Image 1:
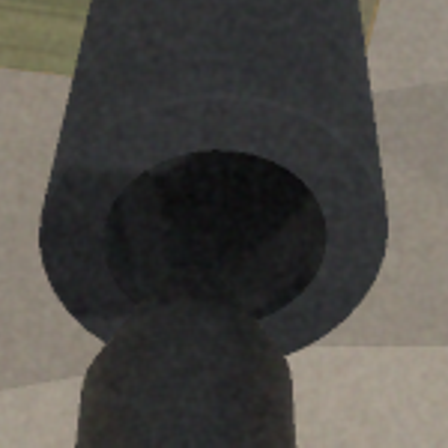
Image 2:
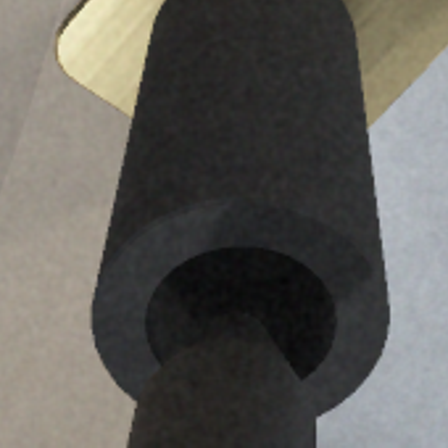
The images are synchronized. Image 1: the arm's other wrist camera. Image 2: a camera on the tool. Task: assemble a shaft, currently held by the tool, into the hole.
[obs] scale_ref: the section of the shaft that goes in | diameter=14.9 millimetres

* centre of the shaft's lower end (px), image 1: [189, 291]
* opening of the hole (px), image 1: [215, 241]
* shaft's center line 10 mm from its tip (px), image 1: [187, 405]
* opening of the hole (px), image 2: [241, 324]
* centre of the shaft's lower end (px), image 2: [236, 336]
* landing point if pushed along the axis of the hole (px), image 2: [238, 304]
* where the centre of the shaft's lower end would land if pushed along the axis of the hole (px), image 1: [192, 255]

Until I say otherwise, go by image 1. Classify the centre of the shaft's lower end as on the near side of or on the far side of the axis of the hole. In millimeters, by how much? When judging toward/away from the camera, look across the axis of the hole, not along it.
1.4 mm to the far side

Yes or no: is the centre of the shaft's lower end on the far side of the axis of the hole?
yes

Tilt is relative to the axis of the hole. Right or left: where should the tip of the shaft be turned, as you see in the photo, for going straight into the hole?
right

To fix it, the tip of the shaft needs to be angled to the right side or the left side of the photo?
It needs to be angled to the right side.

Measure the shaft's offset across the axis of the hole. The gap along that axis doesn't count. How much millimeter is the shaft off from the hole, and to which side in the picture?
1.8 mm to the left

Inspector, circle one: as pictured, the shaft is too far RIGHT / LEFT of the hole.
Left

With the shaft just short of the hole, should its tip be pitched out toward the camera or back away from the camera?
Back away from the camera

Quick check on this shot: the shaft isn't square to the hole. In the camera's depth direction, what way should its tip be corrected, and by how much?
Away from the camera, 3°
